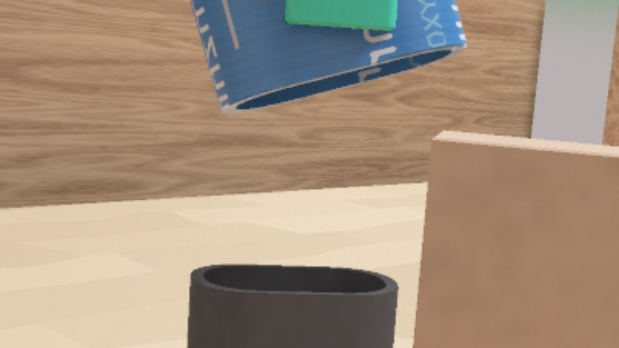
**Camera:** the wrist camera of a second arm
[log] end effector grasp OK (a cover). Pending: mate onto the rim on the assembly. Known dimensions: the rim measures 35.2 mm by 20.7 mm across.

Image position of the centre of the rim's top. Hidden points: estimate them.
(295, 278)
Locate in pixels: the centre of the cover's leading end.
(344, 80)
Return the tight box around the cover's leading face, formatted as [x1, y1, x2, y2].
[221, 45, 466, 113]
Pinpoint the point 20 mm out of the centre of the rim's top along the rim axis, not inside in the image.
(303, 162)
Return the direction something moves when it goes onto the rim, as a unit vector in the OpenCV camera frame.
[-0.08, 0.98, 0.17]
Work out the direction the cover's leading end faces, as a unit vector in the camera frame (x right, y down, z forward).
[0.26, 0.96, 0.06]
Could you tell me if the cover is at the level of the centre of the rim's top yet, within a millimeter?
no
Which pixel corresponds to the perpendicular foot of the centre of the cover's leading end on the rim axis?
(309, 76)
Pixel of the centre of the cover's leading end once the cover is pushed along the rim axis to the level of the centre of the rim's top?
(329, 286)
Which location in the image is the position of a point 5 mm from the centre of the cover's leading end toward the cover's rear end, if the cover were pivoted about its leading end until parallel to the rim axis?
(347, 48)
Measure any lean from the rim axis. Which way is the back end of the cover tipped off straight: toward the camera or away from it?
The back end is tipped away from the camera.
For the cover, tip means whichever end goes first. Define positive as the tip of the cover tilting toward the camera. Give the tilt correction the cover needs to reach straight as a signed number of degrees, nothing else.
-8
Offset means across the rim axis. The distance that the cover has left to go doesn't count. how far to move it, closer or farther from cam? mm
farther, 4 mm
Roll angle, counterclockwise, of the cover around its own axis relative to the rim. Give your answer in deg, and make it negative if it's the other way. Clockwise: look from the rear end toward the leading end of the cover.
-7
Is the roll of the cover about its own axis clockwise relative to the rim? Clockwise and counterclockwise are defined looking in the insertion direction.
yes
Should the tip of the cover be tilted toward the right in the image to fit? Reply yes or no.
no
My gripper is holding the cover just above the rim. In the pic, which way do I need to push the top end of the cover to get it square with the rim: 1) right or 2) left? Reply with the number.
1
